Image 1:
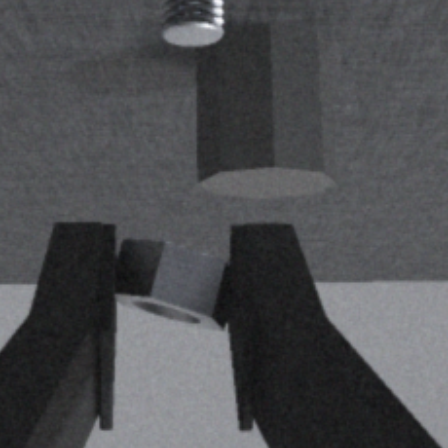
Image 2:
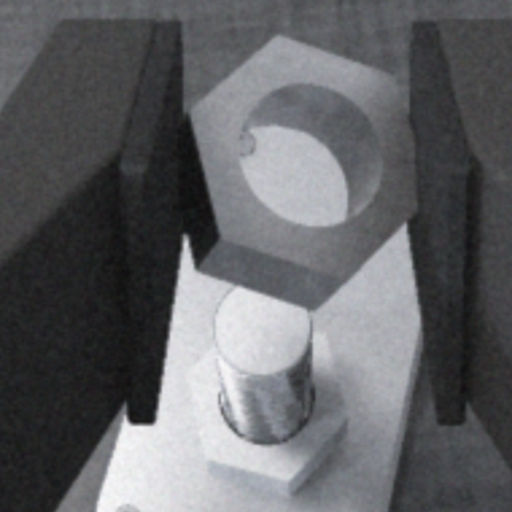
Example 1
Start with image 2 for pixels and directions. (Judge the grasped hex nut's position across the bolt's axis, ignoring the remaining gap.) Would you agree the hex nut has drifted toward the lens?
Yes

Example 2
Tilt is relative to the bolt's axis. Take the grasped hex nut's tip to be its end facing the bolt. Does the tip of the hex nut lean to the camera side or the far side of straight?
It leans to the far side, by 3°.

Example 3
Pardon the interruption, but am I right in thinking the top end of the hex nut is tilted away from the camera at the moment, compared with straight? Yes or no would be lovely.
No

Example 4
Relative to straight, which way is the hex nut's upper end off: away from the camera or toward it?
Its upper end is off toward the camera.

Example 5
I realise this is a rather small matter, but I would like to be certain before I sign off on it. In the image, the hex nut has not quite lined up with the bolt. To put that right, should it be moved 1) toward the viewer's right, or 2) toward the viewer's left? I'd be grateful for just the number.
2

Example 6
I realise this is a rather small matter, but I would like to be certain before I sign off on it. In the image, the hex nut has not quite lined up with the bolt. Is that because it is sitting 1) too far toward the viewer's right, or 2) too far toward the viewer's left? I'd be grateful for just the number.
1

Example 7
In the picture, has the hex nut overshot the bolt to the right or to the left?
It has overshot to the right.

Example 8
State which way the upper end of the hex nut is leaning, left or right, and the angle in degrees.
Right, 15 degrees

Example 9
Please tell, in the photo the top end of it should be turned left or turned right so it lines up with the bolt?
left

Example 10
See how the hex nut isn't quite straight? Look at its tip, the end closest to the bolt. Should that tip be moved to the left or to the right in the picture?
Right
